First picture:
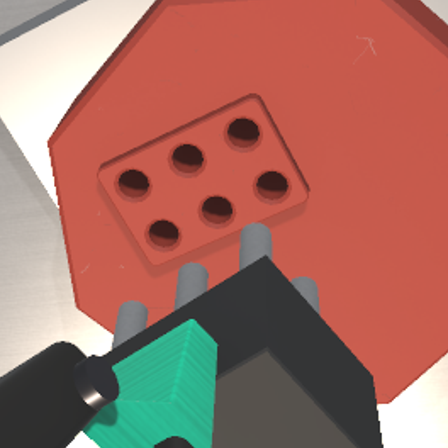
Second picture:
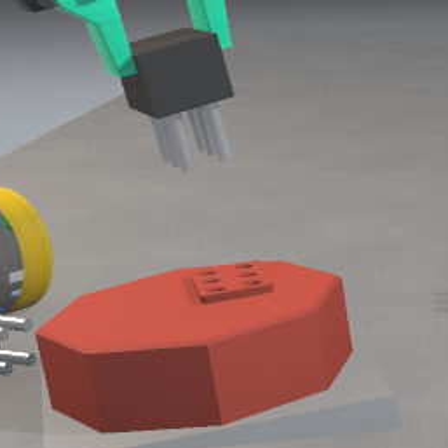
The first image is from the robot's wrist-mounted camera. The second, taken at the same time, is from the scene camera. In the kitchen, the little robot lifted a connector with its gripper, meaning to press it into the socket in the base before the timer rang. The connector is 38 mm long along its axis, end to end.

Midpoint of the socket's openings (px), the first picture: (202, 186)
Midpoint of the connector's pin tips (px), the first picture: (217, 300)
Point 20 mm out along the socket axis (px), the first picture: (190, 233)
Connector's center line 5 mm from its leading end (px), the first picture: (215, 320)
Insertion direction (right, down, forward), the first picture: [0.08, -0.40, 0.91]
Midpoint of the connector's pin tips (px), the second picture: (197, 159)
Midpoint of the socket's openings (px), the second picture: (230, 276)
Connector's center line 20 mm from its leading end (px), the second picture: (179, 97)
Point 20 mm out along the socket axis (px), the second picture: (220, 217)
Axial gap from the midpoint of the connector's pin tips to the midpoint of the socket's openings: 40.4 mm
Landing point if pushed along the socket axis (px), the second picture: (219, 282)
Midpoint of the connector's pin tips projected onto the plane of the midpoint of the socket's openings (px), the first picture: (236, 192)

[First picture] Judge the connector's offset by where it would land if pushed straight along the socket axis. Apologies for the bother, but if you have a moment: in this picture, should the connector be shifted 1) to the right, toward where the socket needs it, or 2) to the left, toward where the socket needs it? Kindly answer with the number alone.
2

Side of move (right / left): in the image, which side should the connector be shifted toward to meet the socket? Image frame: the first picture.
Left

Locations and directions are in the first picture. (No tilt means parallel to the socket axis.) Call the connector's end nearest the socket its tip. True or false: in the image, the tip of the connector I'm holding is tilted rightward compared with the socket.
False

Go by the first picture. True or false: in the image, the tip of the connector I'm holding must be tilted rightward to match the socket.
True

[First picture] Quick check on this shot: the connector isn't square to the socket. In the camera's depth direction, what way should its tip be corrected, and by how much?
Away from the camera, 5°

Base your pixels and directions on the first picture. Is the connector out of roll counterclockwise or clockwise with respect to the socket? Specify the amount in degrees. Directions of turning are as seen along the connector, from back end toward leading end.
9 degrees counterclockwise

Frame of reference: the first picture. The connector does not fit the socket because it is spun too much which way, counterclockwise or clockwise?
counterclockwise

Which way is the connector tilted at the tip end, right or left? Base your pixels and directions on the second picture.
Right
